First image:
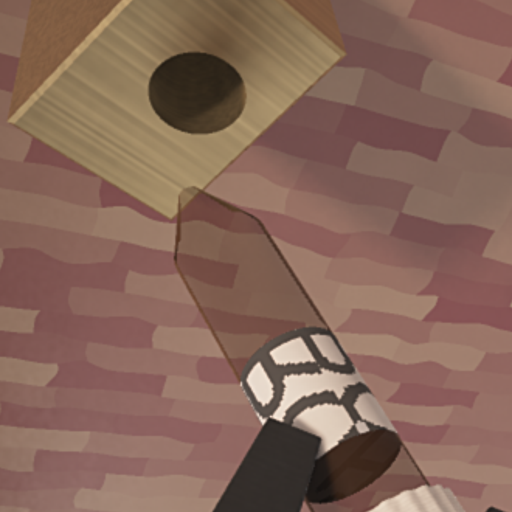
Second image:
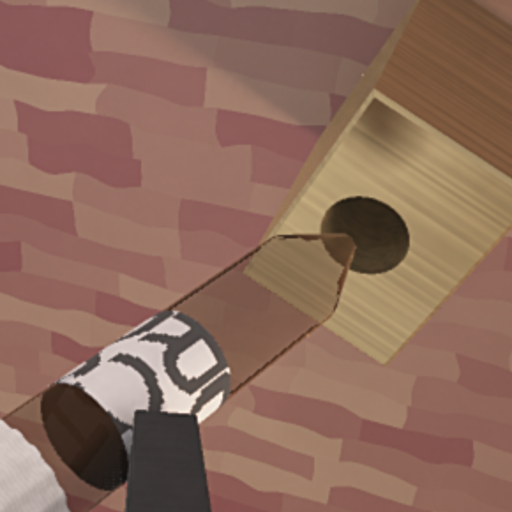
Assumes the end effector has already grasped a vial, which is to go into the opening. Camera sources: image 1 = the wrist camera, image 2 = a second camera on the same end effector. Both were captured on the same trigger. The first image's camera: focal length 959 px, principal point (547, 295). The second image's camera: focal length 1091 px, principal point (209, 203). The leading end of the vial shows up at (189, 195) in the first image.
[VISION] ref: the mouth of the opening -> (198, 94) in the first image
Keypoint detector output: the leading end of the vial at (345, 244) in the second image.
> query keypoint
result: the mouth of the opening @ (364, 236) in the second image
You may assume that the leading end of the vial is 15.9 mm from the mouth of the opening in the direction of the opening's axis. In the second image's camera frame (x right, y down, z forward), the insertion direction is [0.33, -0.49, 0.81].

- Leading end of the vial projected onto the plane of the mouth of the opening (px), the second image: (369, 191)
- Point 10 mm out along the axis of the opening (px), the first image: (200, 128)

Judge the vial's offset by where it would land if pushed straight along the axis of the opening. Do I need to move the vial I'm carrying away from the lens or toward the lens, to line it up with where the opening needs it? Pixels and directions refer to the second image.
I need to move it away from the lens.

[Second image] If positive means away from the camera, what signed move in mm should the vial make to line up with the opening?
+8.0 mm
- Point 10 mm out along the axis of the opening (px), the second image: (350, 269)
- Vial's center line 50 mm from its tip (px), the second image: (103, 422)

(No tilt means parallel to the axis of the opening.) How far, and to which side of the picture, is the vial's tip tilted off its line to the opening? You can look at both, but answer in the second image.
19° to the right

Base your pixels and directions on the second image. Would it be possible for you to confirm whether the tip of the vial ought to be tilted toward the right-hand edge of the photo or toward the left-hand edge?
It ought to be tilted toward the left-hand edge.
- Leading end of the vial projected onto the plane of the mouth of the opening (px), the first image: (186, 138)
